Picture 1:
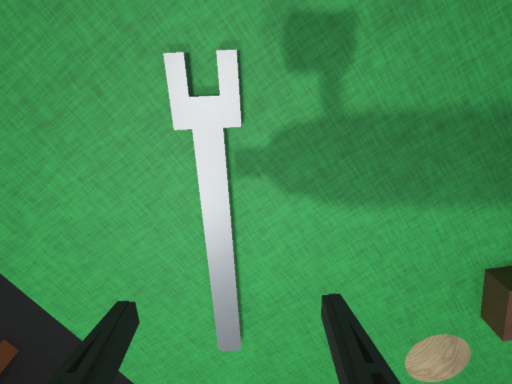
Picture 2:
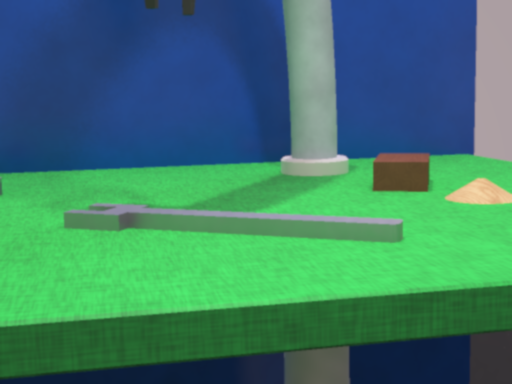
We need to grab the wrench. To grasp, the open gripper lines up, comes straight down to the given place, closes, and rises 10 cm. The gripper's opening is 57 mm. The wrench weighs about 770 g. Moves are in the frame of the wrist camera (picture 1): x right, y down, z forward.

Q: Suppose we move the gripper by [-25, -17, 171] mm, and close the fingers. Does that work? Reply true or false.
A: true

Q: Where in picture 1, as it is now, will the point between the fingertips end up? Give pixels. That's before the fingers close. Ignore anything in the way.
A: [216, 214]

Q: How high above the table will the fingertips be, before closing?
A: 11 mm

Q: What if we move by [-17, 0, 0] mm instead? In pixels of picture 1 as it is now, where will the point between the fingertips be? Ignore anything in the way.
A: [173, 308]

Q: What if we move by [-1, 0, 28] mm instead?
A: [231, 283]

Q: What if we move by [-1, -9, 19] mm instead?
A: [231, 266]

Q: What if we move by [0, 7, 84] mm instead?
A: [241, 267]

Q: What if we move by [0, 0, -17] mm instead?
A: [224, 331]

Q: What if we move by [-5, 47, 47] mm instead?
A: [226, 375]

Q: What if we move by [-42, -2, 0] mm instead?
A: [95, 303]

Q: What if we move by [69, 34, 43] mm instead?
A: [392, 349]
